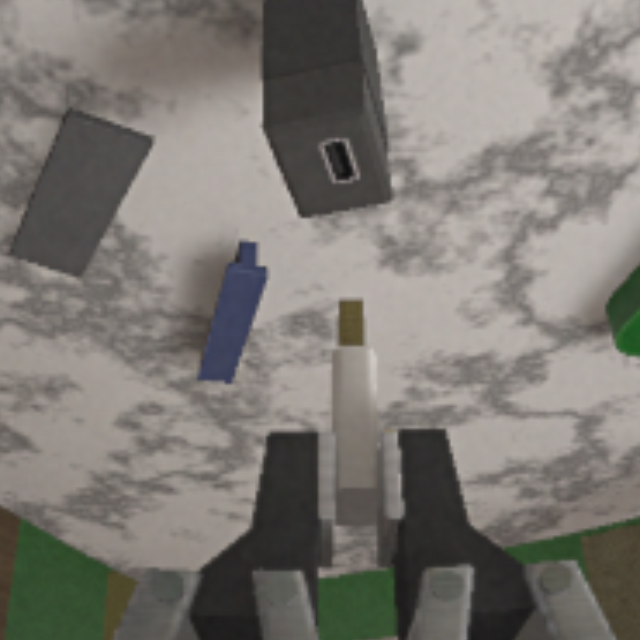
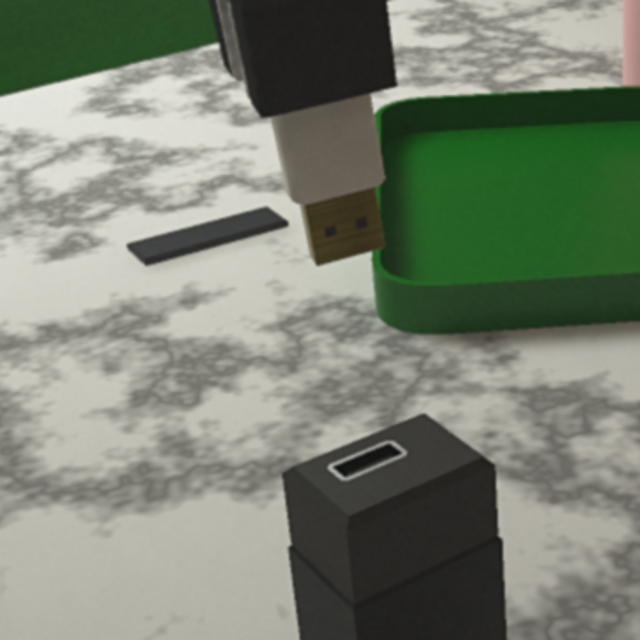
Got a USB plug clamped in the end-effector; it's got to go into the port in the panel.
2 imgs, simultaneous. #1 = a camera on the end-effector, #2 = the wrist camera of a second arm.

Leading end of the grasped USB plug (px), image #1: (350, 318)
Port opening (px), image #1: (340, 161)
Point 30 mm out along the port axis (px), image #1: (346, 269)
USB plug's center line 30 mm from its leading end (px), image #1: (354, 456)
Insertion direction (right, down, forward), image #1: [-0.03, -0.69, 0.73]
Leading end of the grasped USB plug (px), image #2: (347, 252)
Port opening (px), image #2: (367, 460)
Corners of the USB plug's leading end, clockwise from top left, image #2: (309, 256), (378, 237), (386, 248), (316, 267)
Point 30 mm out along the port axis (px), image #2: (353, 313)
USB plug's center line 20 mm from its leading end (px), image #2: (327, 142)
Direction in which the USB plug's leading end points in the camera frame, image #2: [0.09, 0.87, 0.49]
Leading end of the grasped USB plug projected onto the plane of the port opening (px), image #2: (367, 460)
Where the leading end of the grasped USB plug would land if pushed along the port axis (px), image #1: (340, 161)
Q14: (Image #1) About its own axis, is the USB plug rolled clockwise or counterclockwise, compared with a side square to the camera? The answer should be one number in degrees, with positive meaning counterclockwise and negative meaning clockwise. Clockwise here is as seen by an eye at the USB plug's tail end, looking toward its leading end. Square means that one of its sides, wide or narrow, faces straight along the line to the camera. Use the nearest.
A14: -3
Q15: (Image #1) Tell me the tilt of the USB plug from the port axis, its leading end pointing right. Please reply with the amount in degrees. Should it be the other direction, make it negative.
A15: 1
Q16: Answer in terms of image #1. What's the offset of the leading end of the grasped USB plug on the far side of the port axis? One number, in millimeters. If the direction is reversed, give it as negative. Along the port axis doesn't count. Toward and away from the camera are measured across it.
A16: 0.0
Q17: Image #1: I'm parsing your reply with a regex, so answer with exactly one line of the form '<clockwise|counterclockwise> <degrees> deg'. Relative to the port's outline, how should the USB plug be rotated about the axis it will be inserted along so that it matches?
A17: counterclockwise 15 deg
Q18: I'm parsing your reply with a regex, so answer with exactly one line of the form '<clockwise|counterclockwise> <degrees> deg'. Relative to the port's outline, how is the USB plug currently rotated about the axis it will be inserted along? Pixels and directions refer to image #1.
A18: clockwise 15 deg
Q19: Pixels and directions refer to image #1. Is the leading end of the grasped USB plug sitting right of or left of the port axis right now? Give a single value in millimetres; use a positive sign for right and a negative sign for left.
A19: 0.0
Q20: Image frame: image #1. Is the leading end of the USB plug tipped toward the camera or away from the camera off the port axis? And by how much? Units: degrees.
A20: Away, 5°
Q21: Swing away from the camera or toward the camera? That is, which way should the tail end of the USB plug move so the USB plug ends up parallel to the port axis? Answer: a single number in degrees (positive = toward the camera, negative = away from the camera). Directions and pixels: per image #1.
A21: -5
